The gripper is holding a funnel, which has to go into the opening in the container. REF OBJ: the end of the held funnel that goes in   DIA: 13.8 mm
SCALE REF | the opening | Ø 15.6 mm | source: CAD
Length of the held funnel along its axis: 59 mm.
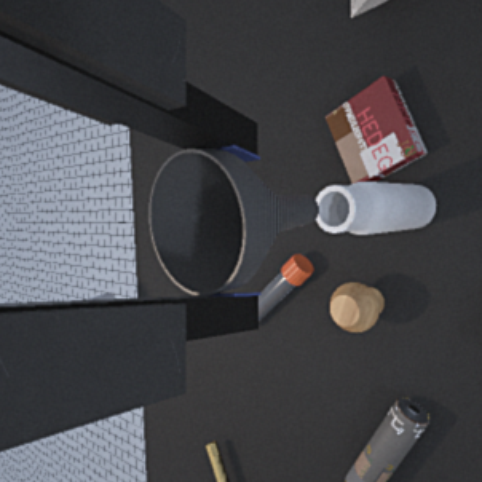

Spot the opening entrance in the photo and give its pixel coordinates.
(333, 209)

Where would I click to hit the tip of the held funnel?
(307, 209)

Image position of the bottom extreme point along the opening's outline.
(333, 227)

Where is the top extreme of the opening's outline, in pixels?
(333, 191)

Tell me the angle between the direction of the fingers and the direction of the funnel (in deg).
16

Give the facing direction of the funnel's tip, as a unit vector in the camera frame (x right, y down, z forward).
[0.69, -0.16, 0.70]

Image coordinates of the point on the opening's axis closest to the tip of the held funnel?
(299, 210)

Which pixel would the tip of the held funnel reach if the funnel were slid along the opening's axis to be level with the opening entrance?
(341, 208)

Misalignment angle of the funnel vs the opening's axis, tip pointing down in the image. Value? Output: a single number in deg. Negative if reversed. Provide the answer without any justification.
-3

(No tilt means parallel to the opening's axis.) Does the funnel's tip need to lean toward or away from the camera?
It needs to lean away from the camera.

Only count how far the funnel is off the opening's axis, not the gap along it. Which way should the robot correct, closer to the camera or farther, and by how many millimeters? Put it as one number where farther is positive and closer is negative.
+4 mm

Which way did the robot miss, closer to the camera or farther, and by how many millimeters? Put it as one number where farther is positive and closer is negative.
-4 mm
